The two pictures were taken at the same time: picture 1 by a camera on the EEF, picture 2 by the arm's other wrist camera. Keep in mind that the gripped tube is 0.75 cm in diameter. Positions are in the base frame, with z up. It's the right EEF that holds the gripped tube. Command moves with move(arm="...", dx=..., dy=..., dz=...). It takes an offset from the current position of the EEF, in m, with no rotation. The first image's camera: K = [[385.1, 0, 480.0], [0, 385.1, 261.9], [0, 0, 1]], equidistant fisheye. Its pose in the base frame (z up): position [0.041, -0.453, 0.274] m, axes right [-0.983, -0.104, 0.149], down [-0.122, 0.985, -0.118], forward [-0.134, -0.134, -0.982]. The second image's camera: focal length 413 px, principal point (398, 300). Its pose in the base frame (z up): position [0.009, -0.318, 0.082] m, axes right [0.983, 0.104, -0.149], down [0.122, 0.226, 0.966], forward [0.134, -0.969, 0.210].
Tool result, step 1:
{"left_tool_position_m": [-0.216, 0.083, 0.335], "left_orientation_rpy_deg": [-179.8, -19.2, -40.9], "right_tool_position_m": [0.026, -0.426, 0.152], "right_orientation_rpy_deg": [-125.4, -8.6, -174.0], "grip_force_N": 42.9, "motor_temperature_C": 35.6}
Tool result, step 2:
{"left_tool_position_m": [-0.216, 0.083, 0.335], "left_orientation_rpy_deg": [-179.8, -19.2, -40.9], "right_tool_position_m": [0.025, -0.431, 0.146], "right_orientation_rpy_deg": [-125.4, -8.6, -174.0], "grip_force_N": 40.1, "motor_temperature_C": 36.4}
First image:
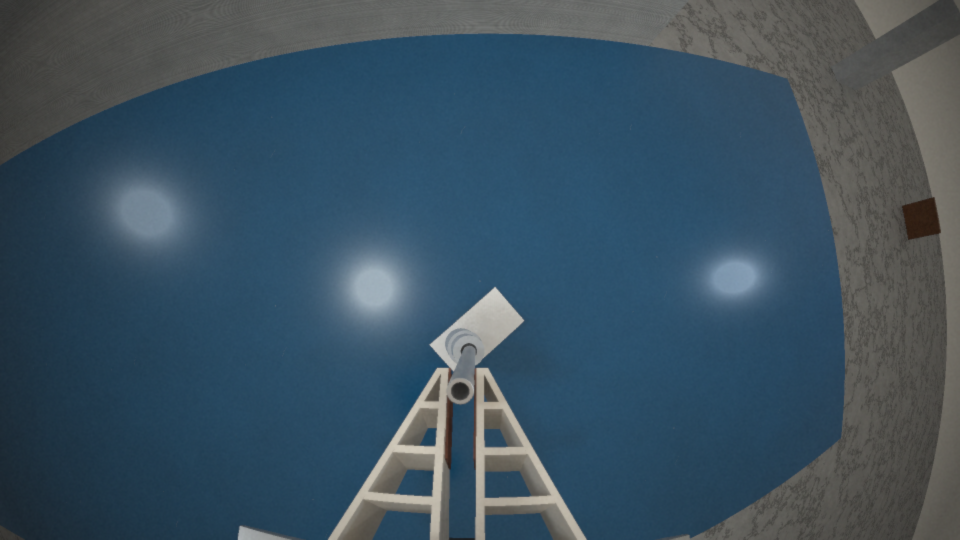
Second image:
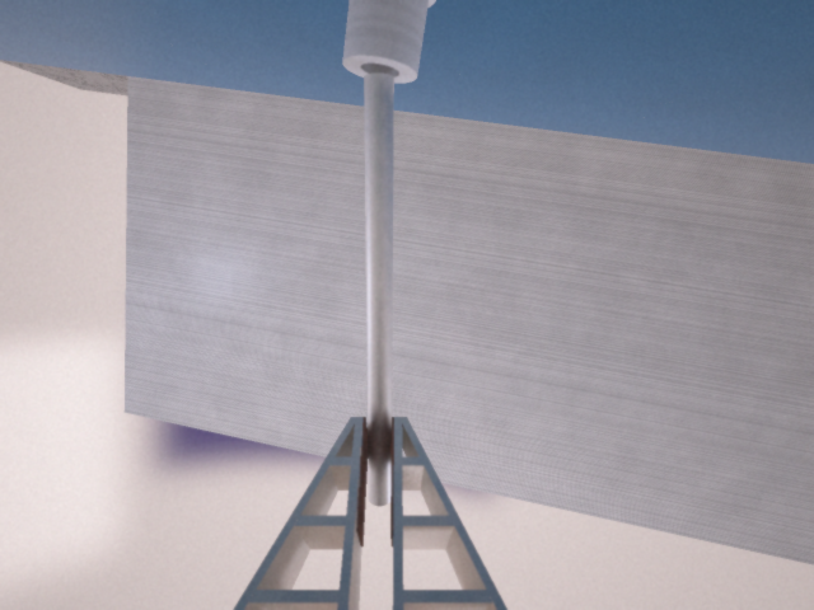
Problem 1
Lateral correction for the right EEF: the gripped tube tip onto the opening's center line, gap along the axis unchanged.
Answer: move(arm="right", dx=0.000, dy=0.000, dz=0.000)
